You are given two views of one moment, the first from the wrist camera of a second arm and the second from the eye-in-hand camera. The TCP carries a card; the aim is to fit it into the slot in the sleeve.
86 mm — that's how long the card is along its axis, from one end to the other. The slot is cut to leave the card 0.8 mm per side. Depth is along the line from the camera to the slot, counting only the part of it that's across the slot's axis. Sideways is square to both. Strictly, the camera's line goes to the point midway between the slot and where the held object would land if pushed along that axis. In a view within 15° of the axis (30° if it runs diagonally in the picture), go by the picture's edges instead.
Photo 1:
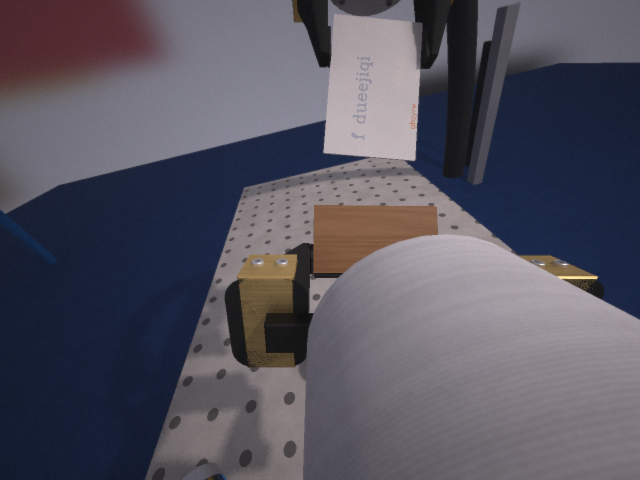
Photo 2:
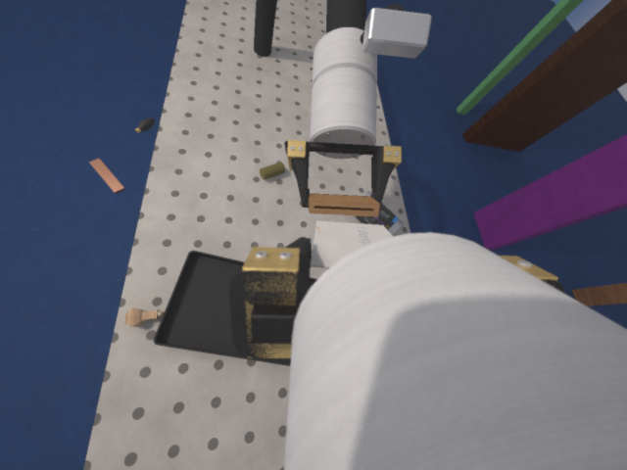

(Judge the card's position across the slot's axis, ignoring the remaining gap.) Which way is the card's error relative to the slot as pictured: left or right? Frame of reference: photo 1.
Left
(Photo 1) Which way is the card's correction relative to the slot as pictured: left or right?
Right
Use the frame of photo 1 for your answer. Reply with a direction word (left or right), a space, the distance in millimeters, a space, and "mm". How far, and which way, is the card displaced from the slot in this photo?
left 1.5 mm
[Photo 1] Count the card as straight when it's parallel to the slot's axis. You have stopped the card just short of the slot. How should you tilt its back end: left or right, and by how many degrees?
Left, 4.5°
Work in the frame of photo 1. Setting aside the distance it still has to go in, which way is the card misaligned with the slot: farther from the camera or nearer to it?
Farther
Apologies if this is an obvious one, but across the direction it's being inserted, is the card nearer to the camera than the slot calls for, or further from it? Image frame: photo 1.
further
